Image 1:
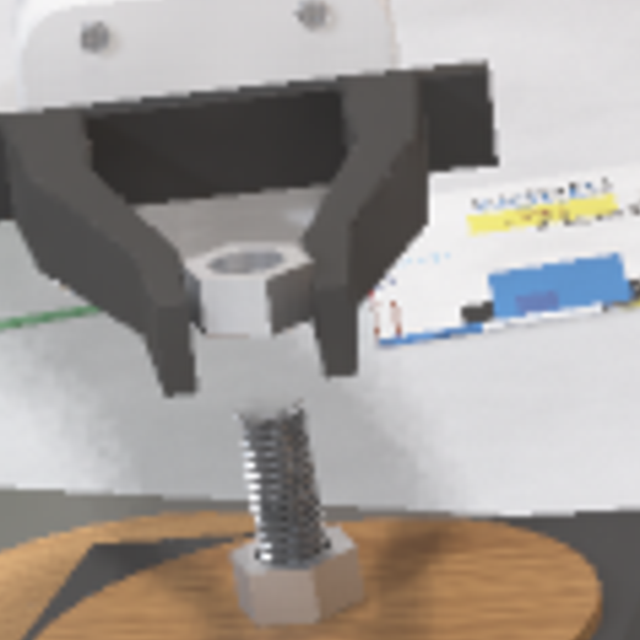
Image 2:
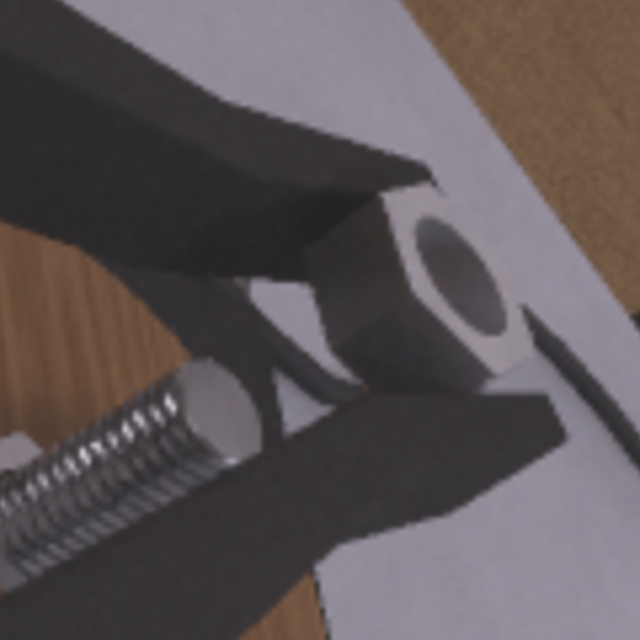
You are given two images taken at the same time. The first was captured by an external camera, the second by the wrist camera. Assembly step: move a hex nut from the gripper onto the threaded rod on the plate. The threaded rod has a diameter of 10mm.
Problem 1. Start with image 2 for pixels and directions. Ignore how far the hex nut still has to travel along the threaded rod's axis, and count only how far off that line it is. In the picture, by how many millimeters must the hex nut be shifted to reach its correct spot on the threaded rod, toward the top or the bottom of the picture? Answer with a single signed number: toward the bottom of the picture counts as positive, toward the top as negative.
-1.2 mm

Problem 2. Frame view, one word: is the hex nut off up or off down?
down

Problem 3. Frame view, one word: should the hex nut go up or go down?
up

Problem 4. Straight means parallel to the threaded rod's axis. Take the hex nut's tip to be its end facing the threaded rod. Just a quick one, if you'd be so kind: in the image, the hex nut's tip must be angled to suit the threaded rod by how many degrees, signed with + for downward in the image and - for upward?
-3°

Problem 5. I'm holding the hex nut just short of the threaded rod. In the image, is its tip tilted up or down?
Down

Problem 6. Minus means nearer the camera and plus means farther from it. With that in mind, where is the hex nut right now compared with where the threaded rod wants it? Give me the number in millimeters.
+3.2 mm

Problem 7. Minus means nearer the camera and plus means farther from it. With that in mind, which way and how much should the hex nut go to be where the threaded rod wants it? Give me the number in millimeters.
-3.2 mm
